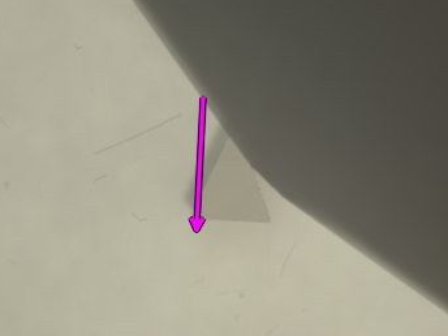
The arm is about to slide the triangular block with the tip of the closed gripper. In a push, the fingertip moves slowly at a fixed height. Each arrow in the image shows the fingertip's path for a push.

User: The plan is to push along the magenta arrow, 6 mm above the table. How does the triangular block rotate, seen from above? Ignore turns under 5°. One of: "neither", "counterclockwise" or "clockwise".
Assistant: counterclockwise

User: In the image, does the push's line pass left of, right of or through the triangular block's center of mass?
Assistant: Left of it

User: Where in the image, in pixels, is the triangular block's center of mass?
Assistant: (233, 188)

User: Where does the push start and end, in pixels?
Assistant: From (203, 98) to (196, 229)
